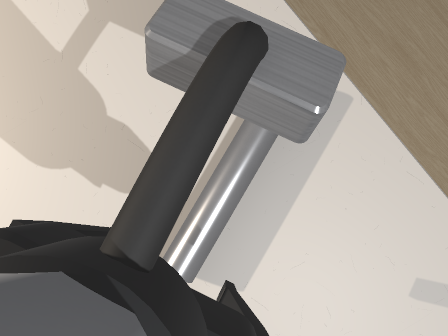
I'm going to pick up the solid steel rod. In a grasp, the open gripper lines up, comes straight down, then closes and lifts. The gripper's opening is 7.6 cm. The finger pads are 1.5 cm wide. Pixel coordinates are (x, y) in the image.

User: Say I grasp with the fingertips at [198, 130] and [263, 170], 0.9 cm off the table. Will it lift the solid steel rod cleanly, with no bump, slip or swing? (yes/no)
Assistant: no
